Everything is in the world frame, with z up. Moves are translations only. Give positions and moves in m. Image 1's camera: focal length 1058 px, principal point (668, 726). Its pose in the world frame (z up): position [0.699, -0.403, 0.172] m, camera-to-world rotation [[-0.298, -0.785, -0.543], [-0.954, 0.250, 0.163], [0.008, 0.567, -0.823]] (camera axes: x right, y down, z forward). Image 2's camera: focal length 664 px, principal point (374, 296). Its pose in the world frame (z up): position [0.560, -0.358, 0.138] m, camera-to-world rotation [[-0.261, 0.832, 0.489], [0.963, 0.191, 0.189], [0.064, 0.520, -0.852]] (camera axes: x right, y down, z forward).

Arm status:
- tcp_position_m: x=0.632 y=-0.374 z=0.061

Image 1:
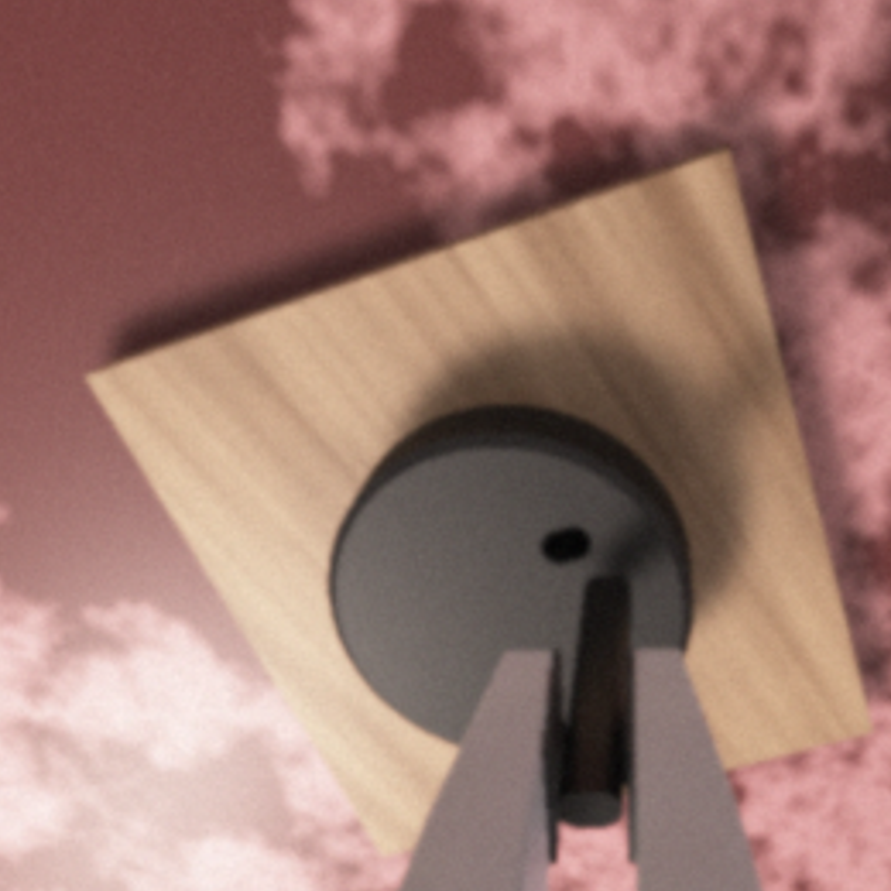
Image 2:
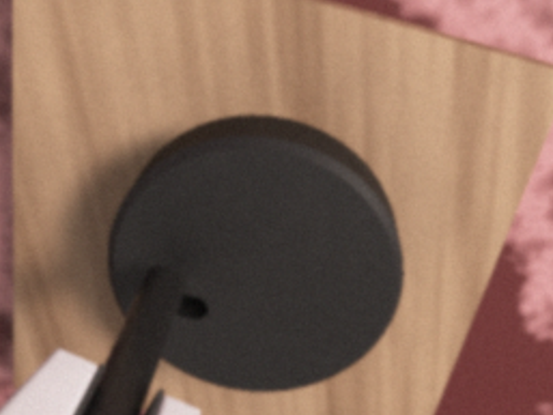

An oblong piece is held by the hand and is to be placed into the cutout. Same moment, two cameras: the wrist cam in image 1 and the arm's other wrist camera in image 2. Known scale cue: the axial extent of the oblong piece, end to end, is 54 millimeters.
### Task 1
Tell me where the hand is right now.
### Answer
x=0.632 y=-0.374 z=0.061
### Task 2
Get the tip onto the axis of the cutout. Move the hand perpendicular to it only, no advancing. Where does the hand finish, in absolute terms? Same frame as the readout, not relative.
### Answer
x=0.640 y=-0.370 z=0.061
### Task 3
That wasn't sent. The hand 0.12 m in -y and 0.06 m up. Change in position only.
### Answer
x=0.000 y=-0.120 z=0.060
